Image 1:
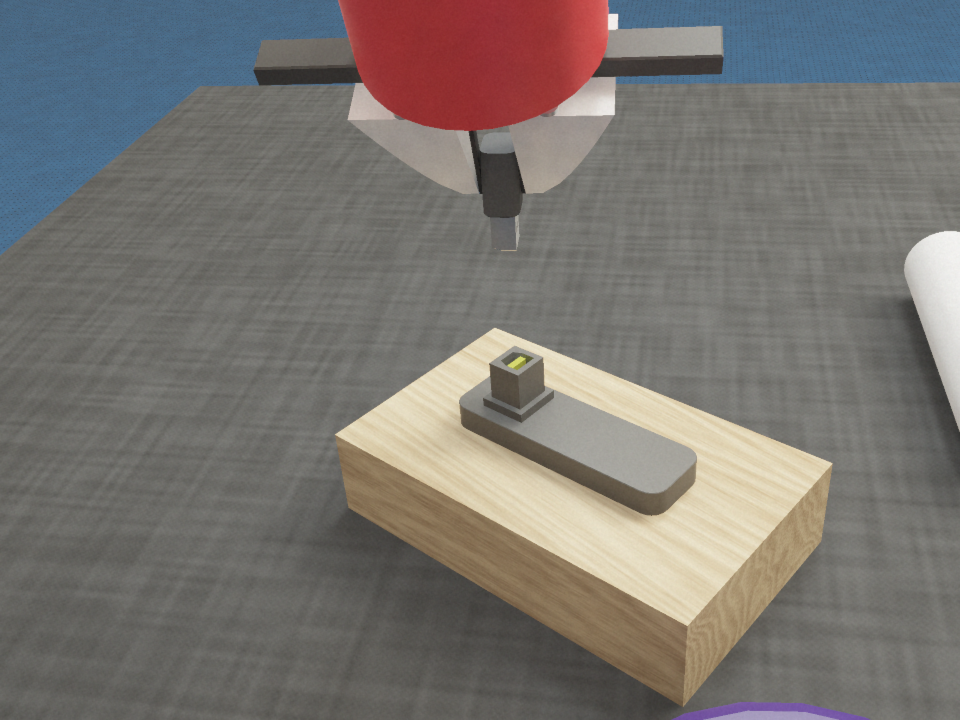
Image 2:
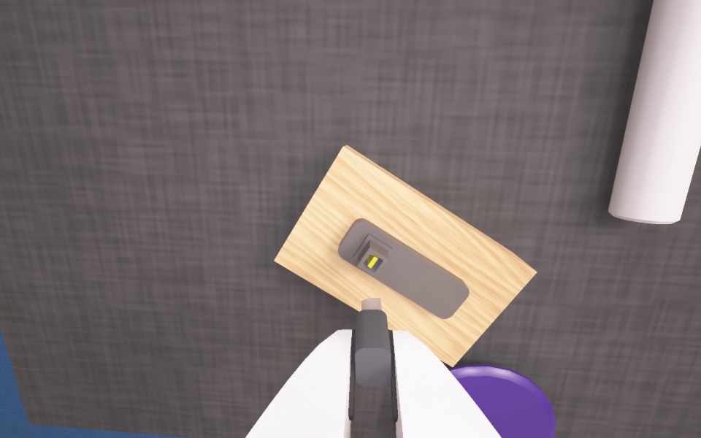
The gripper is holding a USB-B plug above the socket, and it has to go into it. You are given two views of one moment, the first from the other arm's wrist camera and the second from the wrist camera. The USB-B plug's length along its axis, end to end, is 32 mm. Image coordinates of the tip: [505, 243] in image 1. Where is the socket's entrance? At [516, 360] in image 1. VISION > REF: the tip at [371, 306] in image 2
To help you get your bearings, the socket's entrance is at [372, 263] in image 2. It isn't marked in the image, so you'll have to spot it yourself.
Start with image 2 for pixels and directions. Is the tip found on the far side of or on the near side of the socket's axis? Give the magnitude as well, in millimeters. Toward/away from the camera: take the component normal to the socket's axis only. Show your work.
Image 2: tip at [371, 306], socket at [372, 263]
Image 1: tip at [505, 243], socket at [516, 360]
Let g be the gap along the axis, d the offset away from image 2's camera, and s the offset to the right in image 2
s ≈ -0.9 mm
In image 2 it looks 16.7 mm out along the axis: 0.39 g + 0.92 d + 0.01 s = 16.7
In image 1 it looks 33.9 mm out along the axis: 0.83 g - 0.55 d - 0.08 s = 33.9
Solving: g = 41.2 mm, d = 0.7 mm
Answer: far side, 0.7 mm

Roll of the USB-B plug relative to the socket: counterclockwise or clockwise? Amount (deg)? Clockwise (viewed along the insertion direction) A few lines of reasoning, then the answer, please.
Across its tip, its midline runs from [361, 306] to [380, 306]
Matched to the socket, that would run from [363, 302] to [379, 311]
So it's rolled about 34° counterclockwise
Answer: counterclockwise, 34 degrees
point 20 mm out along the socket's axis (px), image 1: [512, 305]
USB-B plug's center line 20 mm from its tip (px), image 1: [502, 181]
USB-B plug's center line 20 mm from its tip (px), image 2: [372, 341]
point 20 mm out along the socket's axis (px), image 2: [373, 280]
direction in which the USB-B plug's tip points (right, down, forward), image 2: [0.05, -0.29, 0.96]
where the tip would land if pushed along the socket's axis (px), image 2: [370, 264]
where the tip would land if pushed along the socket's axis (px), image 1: [513, 361]

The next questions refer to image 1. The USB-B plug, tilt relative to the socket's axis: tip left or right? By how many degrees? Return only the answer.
left, 1 degree
